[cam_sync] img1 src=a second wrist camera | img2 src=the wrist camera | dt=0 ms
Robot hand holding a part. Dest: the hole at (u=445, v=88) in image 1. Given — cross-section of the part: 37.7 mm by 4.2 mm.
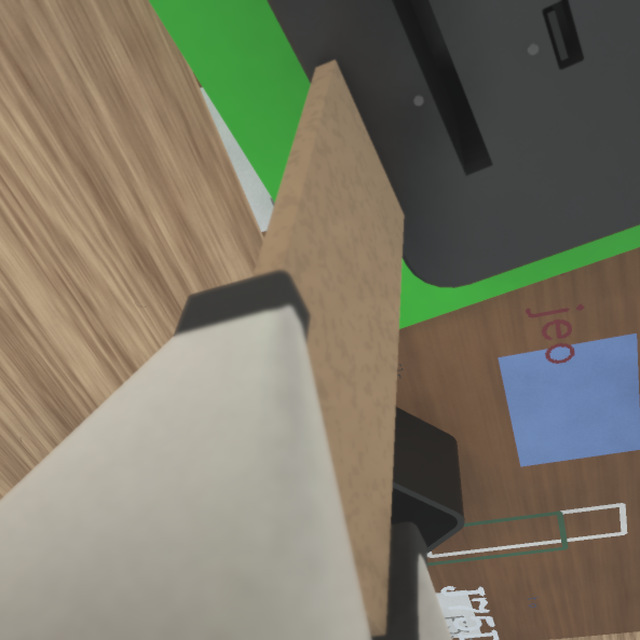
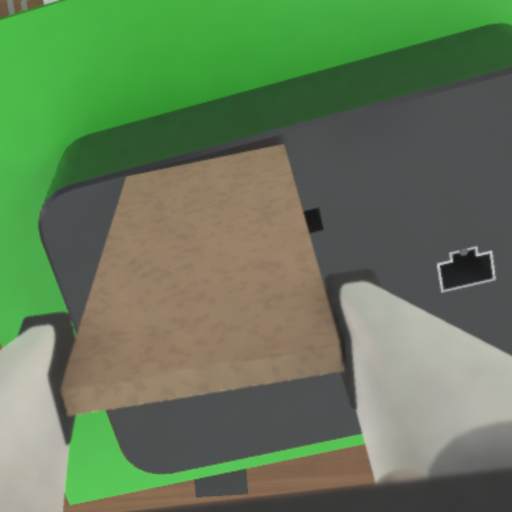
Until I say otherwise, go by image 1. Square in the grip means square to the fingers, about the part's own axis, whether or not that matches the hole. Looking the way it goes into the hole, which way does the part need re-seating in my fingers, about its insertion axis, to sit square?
Clockwise
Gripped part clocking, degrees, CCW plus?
+3.4°
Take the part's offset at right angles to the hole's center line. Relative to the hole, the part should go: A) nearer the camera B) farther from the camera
A
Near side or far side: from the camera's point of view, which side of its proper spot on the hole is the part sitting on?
Far side
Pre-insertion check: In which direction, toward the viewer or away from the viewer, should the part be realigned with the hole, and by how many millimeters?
Toward the viewer, 11 mm
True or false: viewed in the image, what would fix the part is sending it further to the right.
True
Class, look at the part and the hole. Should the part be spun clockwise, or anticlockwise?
anticlockwise
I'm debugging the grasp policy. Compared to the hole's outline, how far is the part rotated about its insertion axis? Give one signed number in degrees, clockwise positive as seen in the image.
2.8°
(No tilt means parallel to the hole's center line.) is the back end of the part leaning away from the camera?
yes
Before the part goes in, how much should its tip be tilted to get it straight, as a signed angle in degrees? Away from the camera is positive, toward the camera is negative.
+2.4°
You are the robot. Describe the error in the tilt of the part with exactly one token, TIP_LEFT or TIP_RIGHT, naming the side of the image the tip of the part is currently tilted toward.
TIP_RIGHT
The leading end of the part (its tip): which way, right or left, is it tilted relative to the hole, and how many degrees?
Right, 2.2°
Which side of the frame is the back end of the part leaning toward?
Left
